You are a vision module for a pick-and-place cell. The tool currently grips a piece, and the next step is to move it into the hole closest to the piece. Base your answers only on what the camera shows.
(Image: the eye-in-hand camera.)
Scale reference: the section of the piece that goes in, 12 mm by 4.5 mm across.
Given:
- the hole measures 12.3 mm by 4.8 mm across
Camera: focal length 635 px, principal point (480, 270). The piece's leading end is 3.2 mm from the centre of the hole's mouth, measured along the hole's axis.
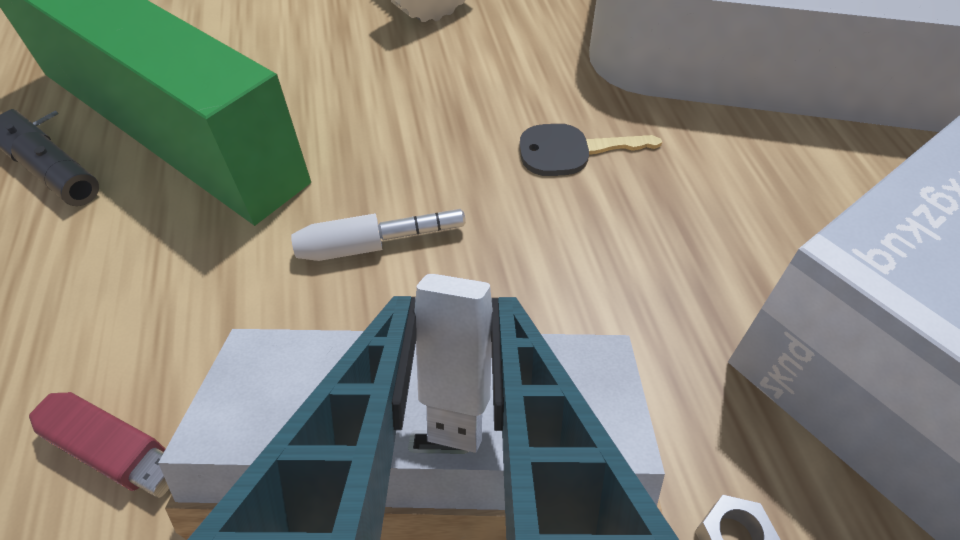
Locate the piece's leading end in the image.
(454, 441)
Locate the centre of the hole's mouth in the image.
(439, 441)
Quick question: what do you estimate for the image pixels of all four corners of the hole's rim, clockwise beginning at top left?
(415, 433), (465, 434), (464, 450), (412, 449)
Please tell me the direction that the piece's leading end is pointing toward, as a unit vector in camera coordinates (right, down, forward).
[-0.01, 0.89, 0.46]
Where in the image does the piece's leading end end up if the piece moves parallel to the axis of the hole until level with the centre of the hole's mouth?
(454, 450)
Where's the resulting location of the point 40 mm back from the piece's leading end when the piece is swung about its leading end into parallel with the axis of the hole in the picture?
(449, 303)
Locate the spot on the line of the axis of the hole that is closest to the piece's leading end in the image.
(439, 432)
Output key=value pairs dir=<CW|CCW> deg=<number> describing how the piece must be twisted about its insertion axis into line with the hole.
dir=CCW deg=16
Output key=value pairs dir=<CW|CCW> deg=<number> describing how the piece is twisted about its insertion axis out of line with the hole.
dir=CW deg=16
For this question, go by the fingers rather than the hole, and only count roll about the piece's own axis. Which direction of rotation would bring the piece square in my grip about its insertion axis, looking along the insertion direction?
Counterclockwise
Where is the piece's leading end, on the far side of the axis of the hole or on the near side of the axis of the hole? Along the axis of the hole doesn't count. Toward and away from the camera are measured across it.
near side
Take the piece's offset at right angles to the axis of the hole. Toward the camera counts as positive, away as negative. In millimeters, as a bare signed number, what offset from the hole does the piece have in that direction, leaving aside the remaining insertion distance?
3.0
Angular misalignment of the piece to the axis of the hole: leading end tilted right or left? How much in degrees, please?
left, 1°
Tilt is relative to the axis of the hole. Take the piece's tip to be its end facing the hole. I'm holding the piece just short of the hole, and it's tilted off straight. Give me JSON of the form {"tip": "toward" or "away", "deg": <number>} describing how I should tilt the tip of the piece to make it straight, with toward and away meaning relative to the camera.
{"tip": "away", "deg": 7}
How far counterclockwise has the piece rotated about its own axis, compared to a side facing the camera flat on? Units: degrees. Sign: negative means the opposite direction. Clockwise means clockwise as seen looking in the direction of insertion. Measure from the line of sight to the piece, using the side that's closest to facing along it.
-20
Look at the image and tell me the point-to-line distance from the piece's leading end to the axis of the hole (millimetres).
4.6 mm
